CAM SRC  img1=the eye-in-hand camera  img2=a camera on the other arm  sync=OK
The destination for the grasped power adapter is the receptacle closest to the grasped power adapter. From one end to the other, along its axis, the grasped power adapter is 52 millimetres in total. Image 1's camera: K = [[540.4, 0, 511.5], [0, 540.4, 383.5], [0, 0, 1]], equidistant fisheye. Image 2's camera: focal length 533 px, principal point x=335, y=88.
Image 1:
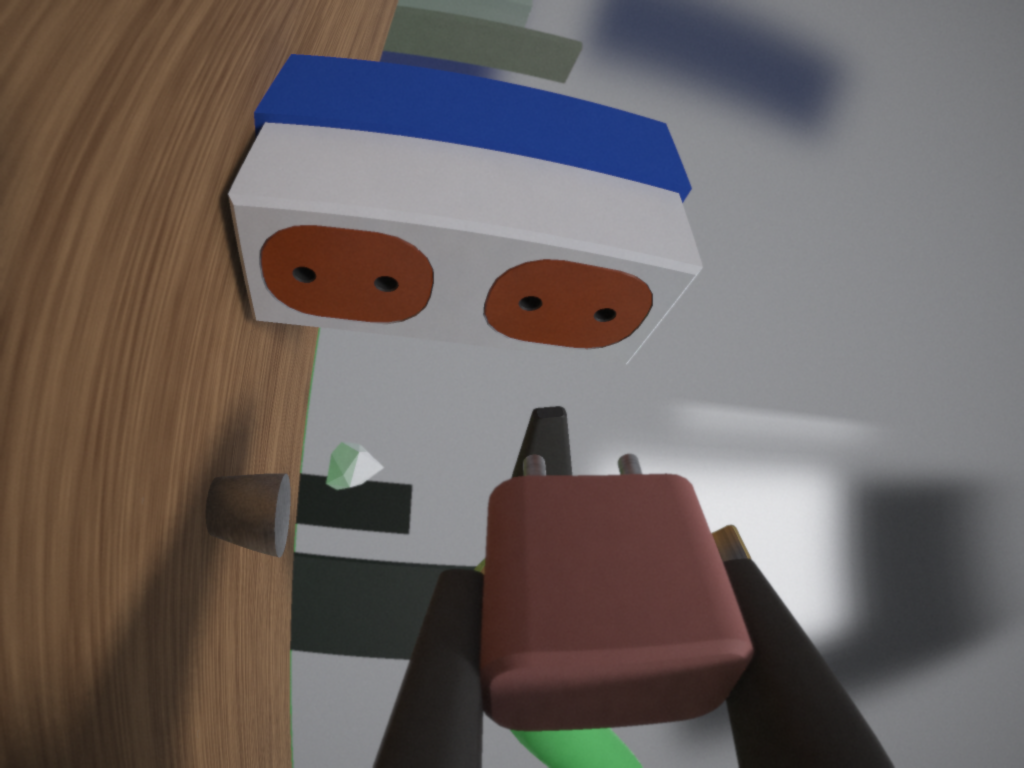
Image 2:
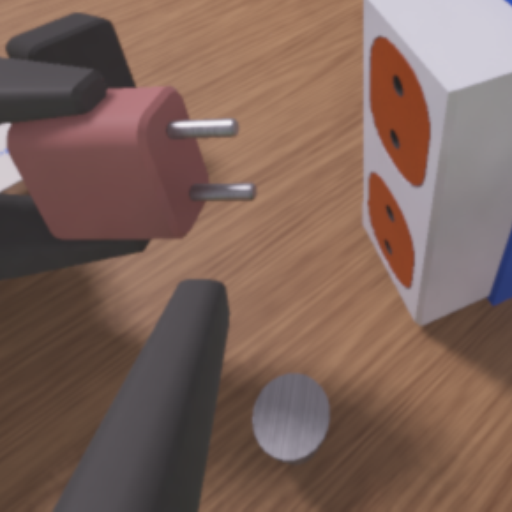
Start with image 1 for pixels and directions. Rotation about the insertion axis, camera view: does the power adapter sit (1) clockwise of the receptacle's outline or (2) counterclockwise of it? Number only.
2

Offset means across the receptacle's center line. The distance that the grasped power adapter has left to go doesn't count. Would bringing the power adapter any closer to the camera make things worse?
Yes

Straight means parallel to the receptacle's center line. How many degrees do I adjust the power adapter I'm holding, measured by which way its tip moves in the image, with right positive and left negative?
3°

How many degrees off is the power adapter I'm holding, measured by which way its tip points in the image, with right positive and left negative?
-3°

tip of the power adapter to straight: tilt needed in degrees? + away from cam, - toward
-30°
